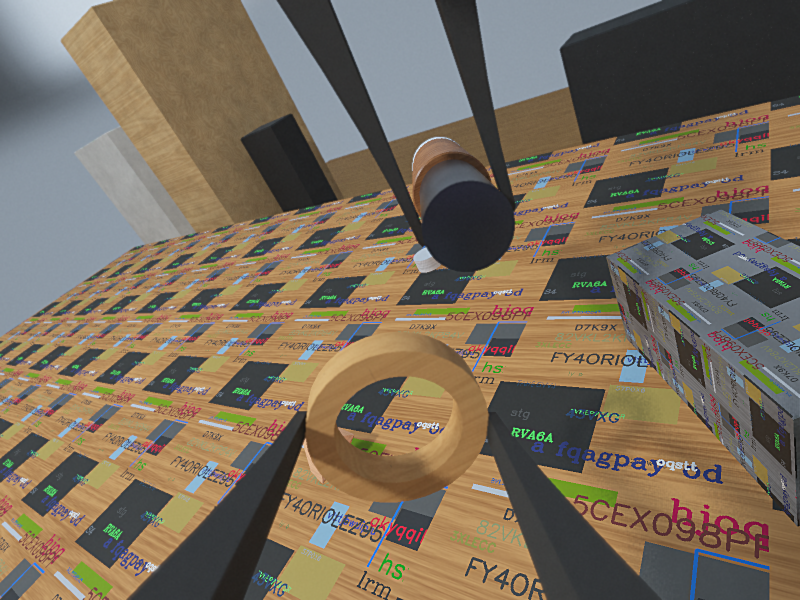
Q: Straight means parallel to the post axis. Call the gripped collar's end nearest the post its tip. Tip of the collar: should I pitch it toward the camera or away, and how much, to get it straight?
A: Away, 2°
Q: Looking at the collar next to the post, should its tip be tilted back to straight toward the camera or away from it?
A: Its tip should be tilted back away from the camera.
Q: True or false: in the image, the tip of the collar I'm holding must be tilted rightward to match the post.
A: True
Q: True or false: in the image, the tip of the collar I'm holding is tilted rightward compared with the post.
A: False
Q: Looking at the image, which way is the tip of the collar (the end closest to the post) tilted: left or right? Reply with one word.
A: left
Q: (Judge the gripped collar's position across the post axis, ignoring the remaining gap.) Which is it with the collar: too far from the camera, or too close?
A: Too far from the camera, 46 mm.
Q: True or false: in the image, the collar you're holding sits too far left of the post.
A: True
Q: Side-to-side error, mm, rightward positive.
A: -24 mm
